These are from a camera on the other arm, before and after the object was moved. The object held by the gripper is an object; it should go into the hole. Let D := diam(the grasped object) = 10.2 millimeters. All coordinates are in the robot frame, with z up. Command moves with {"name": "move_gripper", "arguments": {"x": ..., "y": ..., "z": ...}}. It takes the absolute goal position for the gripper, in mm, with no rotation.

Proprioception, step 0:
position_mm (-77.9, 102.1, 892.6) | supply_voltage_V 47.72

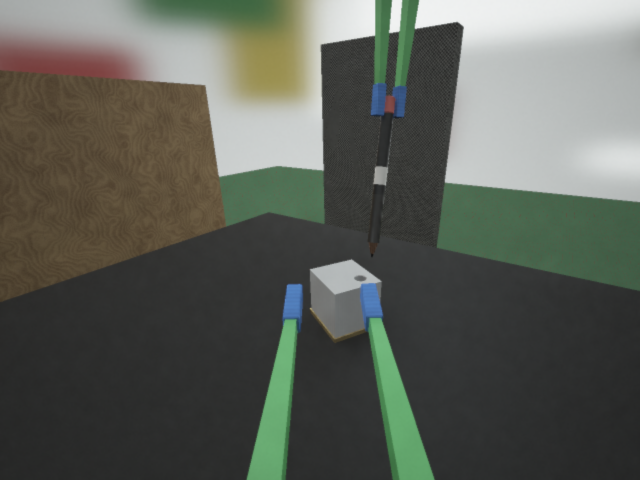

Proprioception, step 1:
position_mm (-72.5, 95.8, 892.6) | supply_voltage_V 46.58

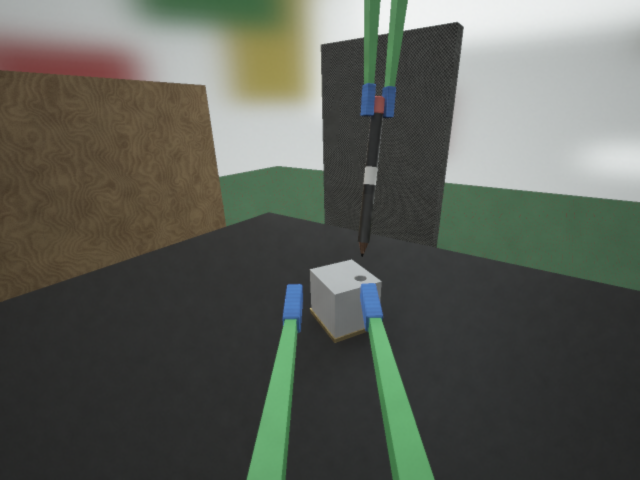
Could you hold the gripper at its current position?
{"name": "move_gripper", "arguments": {"x": -72.5, "y": 95.8, "z": 892.6}}

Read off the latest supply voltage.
46.58 V
